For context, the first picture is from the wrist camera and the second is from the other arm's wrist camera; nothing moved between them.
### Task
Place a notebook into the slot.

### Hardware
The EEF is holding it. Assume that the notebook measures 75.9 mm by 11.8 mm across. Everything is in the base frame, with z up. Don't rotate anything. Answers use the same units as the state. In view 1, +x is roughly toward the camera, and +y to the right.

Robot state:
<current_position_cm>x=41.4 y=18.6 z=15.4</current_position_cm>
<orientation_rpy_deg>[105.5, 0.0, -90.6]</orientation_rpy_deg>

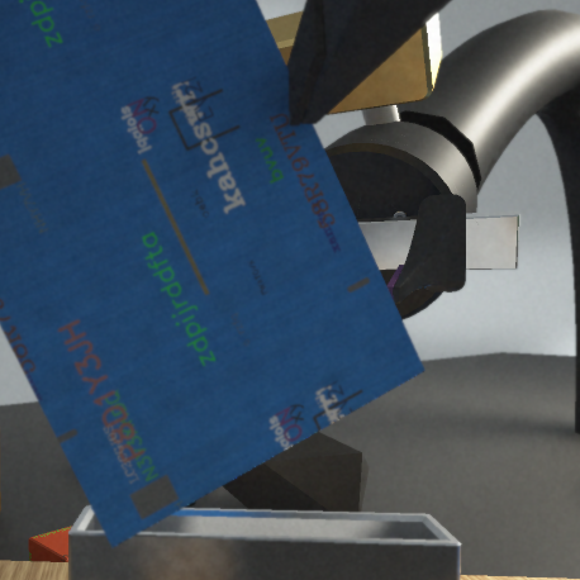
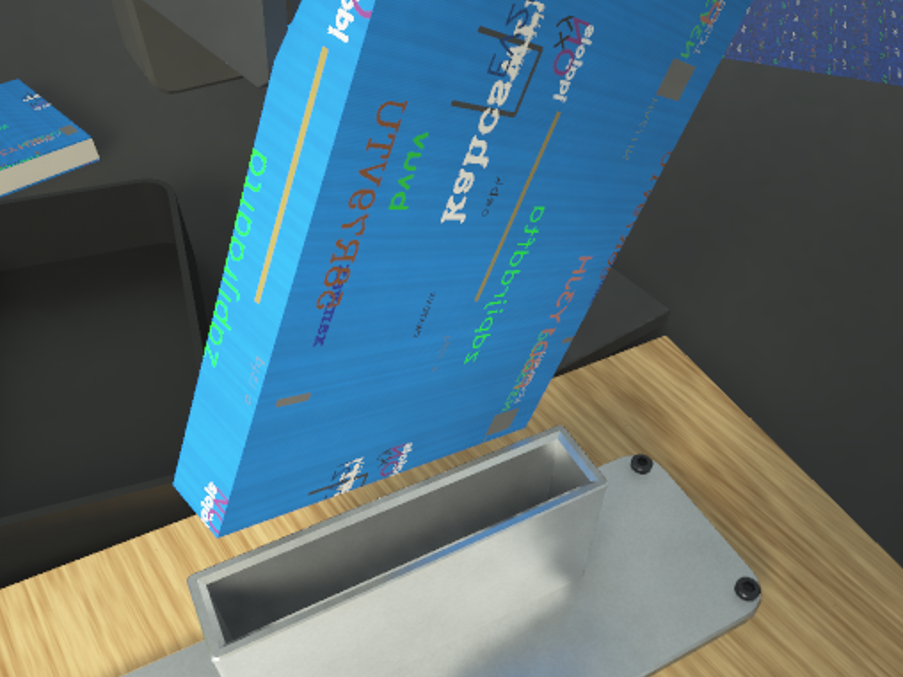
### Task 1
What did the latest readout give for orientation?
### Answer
[105.5, 0.0, -90.6]

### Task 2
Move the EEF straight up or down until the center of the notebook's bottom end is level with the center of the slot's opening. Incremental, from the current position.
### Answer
x=0.0 y=0.0 z=-1.8
